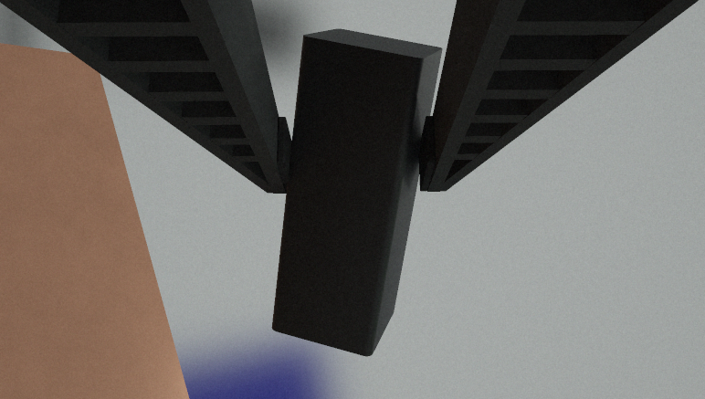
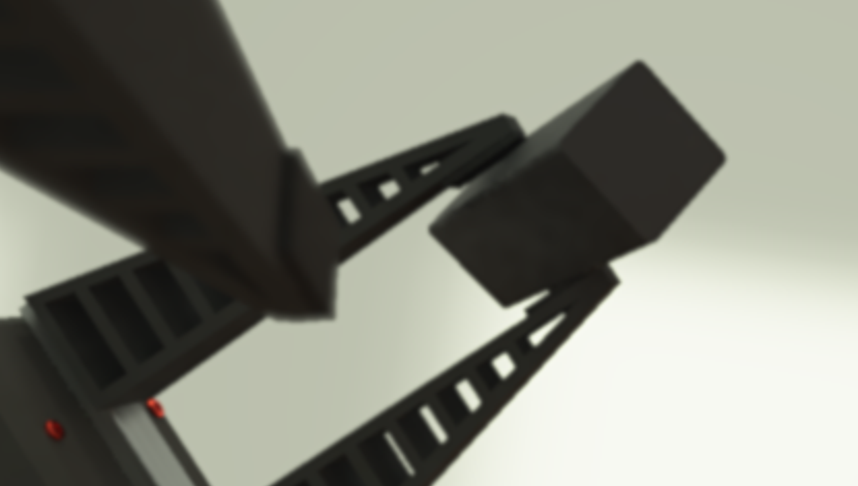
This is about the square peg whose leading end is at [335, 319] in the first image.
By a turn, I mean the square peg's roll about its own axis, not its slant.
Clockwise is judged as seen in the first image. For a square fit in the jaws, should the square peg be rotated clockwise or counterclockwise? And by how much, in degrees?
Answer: Counterclockwise, 17°
